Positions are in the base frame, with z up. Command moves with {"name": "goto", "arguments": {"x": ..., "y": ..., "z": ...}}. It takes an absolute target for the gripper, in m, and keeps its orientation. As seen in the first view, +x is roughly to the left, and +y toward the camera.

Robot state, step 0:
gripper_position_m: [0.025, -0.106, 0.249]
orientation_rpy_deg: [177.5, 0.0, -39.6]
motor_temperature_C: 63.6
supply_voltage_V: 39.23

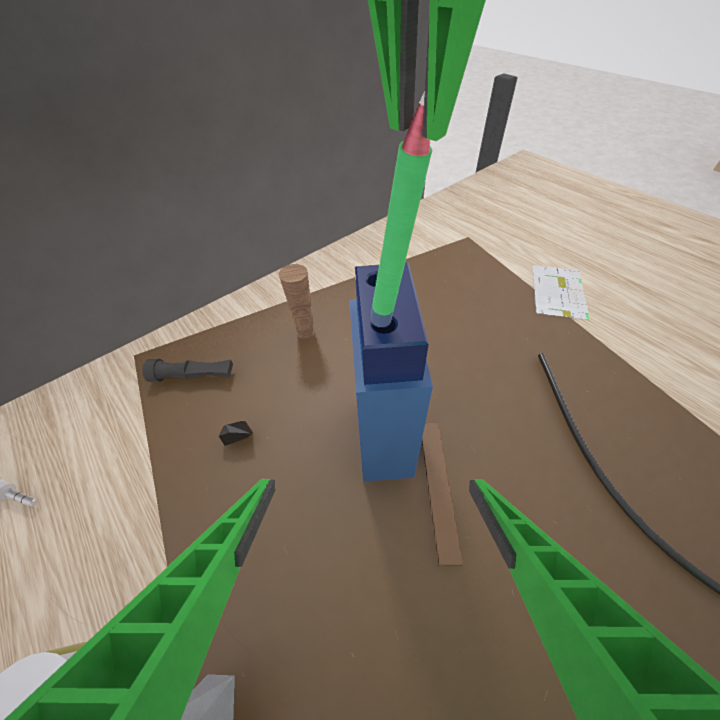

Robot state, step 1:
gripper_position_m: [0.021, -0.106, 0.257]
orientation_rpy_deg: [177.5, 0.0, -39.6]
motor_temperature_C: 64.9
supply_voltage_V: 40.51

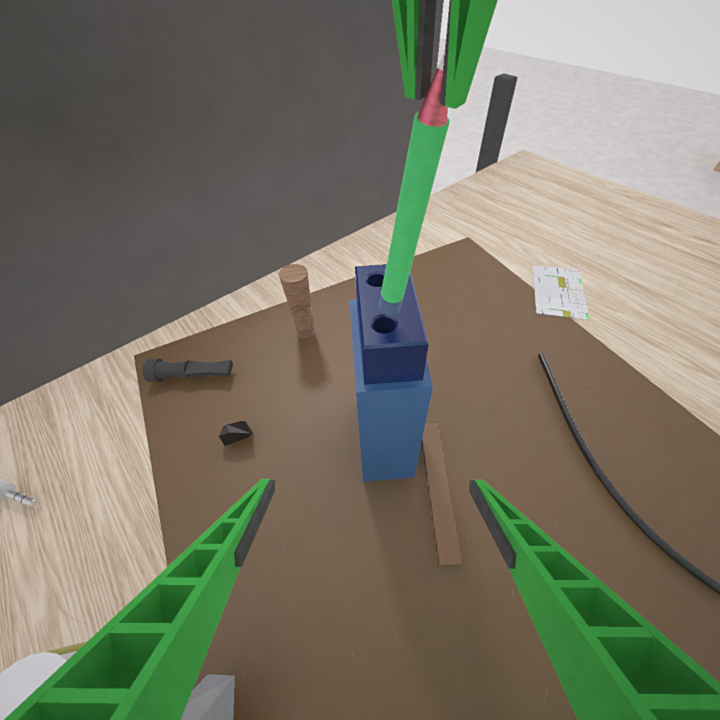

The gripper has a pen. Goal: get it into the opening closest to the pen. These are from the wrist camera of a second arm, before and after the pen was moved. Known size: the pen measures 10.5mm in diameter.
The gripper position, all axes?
[0.021, -0.106, 0.257]
